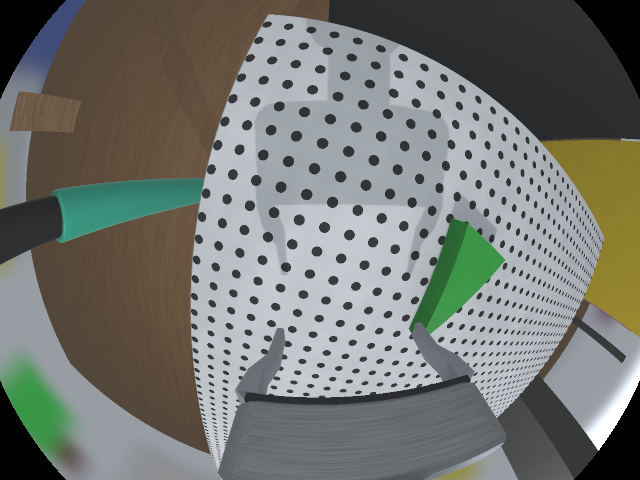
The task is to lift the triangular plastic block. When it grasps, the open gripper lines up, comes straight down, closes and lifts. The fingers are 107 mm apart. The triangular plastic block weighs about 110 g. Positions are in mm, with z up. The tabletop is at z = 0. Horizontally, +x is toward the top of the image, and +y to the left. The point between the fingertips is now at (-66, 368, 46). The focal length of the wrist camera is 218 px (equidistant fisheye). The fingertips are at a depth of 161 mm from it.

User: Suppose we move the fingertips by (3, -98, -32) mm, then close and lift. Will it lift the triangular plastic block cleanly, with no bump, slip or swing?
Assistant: Yes

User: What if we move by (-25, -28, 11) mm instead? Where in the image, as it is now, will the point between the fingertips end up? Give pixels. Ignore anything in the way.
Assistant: (383, 362)

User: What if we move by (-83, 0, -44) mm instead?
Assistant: (341, 363)
